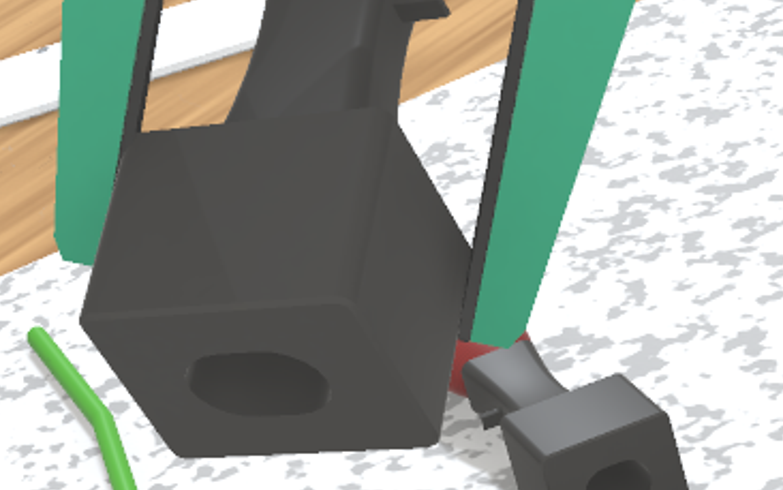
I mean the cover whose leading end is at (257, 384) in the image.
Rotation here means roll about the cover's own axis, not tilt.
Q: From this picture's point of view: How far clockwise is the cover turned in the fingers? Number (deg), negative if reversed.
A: -28
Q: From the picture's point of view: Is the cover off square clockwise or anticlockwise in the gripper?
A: anticlockwise
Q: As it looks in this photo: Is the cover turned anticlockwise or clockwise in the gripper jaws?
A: anticlockwise
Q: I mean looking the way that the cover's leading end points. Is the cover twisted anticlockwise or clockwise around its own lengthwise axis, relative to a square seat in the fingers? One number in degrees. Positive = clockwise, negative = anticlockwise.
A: 28
